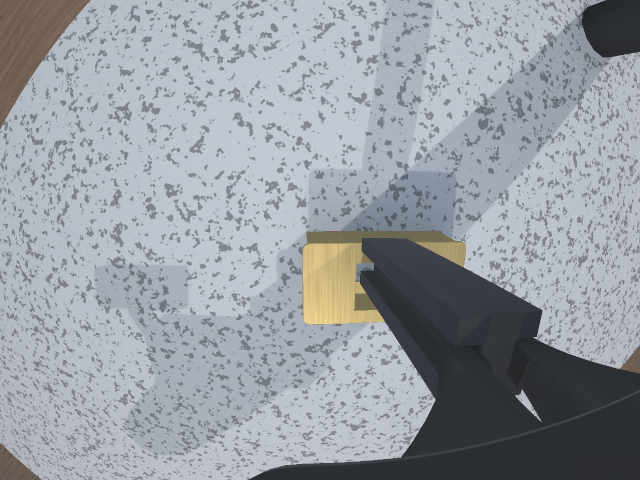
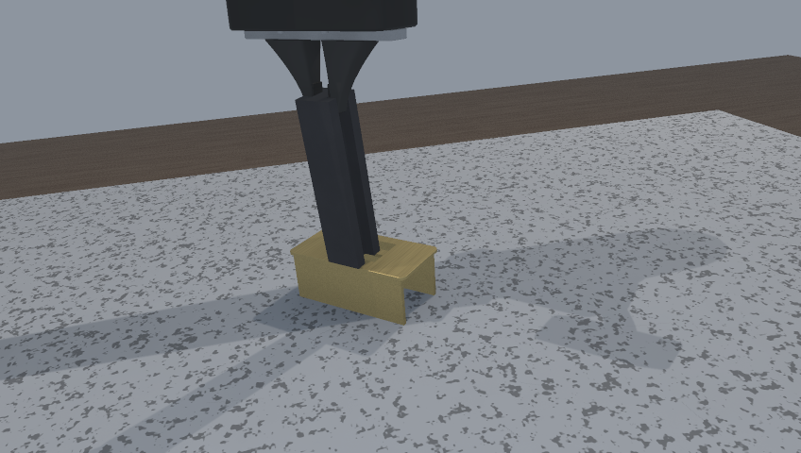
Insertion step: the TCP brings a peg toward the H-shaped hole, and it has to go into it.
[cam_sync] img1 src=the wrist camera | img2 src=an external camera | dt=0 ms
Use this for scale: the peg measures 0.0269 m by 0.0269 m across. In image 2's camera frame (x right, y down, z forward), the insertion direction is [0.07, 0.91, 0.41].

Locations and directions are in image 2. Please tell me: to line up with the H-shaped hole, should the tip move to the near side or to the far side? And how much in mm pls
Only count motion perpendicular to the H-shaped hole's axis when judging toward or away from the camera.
far side, 14 mm
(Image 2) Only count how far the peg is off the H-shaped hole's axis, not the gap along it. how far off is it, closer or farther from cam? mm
closer, 14 mm
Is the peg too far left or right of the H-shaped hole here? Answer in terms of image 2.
left
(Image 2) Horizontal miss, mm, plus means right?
-11 mm
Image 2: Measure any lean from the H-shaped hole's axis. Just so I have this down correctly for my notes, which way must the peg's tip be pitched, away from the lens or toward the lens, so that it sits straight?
Toward
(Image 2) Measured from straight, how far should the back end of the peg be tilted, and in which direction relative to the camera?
3°, away from the camera
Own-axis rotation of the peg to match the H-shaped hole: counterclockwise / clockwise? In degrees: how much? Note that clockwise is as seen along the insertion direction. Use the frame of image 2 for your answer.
counterclockwise, 1°
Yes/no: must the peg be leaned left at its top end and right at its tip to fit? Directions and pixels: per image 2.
no
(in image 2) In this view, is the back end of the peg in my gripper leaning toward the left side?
Yes
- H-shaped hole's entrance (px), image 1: [380, 286]
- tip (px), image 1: [383, 260]
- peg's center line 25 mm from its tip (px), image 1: [396, 271]
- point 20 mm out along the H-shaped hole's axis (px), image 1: [388, 300]
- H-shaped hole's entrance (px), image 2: [368, 249]
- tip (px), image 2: [354, 256]
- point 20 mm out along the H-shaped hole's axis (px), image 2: [365, 224]
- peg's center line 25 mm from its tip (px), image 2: [348, 225]
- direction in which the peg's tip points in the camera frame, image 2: [0.12, 0.88, 0.47]
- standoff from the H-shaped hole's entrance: 2 mm
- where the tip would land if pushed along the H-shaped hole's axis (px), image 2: [354, 259]
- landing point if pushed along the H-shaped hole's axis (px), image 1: [382, 259]
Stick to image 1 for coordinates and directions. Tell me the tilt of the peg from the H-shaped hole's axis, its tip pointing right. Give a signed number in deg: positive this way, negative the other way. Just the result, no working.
-1
